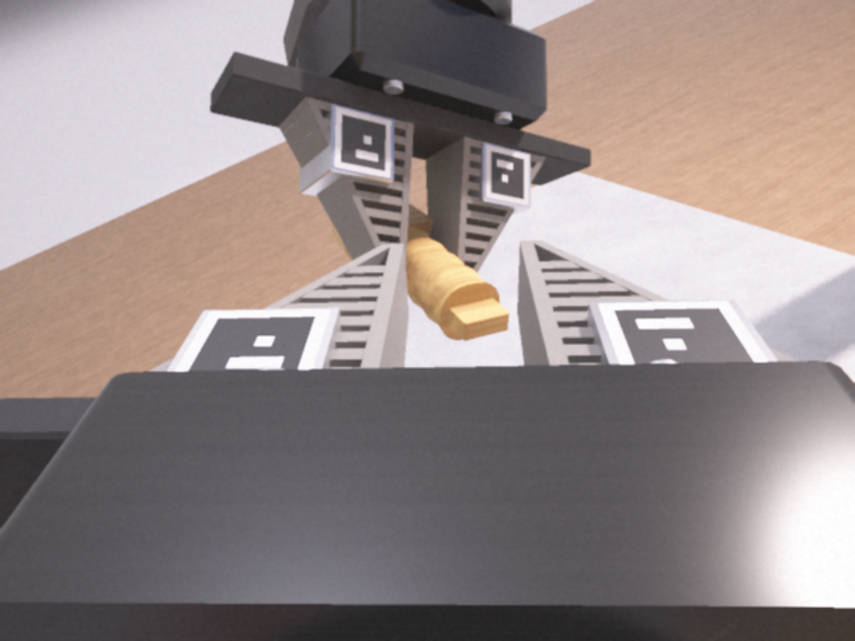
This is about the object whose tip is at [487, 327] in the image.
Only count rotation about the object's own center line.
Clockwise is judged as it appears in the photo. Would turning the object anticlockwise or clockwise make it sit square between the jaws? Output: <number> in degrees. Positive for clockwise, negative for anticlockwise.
17
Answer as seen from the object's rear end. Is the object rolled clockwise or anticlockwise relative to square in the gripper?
Clockwise
